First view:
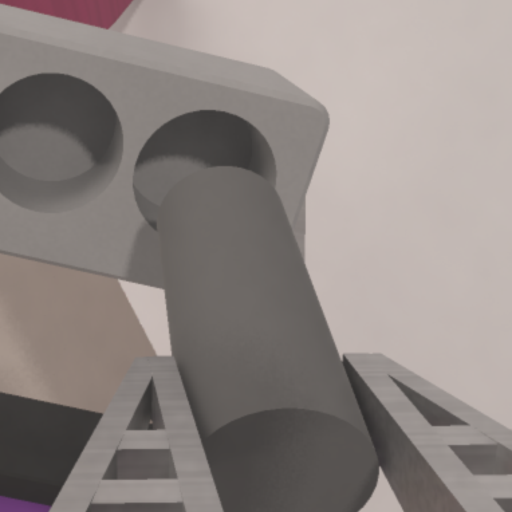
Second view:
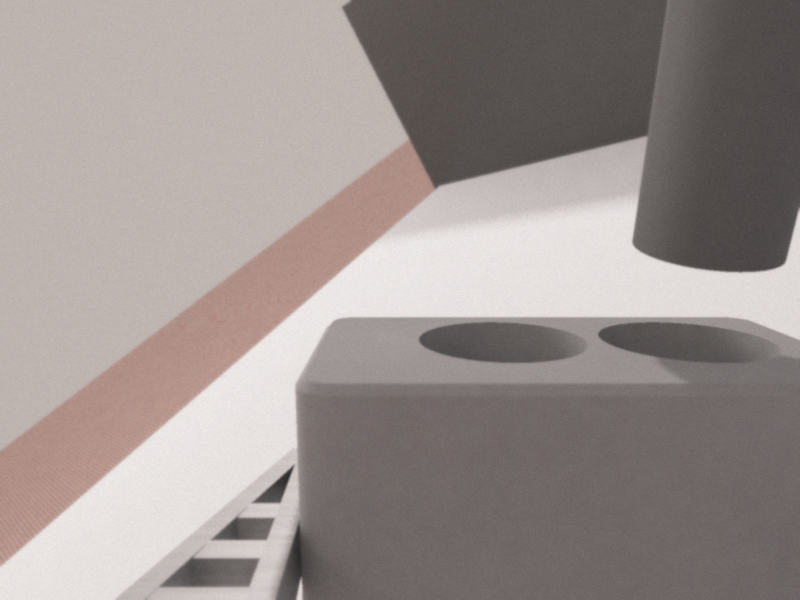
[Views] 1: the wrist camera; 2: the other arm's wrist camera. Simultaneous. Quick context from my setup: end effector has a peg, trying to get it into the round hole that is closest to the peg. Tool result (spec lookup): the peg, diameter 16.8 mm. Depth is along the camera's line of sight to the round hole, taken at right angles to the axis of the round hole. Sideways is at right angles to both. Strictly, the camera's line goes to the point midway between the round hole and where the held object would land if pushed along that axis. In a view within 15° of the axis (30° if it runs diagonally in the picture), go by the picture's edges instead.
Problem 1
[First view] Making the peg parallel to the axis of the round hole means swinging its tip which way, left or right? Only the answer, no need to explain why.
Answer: left
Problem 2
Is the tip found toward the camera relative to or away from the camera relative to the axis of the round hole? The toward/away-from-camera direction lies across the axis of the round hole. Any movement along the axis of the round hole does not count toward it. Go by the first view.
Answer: away
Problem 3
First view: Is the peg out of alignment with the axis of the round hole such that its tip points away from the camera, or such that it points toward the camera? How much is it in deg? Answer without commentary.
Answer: 9° toward
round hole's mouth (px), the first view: (204, 179)
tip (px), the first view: (219, 221)
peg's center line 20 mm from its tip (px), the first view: (242, 314)
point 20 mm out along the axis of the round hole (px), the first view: (232, 228)
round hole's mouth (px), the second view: (684, 339)
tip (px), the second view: (705, 248)
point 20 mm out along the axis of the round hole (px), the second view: (698, 178)
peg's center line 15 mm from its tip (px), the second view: (731, 118)
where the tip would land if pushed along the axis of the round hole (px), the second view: (697, 343)
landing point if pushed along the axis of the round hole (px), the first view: (204, 193)
